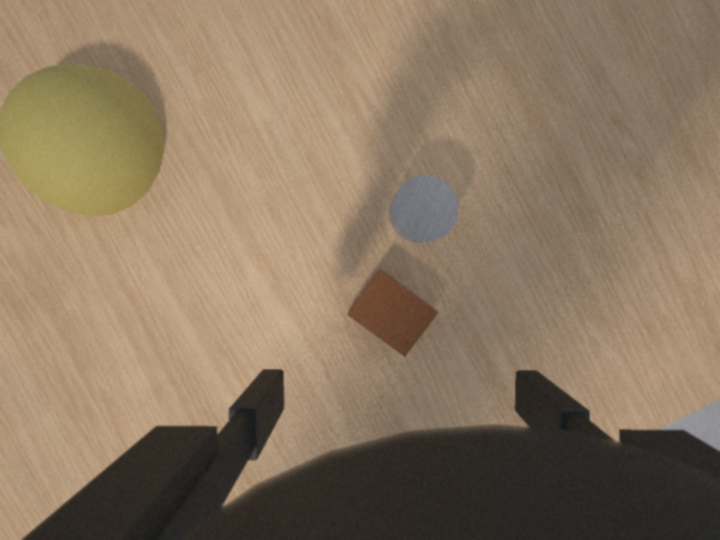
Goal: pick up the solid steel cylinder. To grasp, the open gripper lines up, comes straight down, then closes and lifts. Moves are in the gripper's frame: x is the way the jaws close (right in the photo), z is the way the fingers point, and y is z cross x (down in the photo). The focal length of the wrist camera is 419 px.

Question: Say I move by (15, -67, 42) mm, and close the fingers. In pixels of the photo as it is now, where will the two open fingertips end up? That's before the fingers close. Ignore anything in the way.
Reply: (332, 215) and (518, 214)

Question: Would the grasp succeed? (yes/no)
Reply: yes
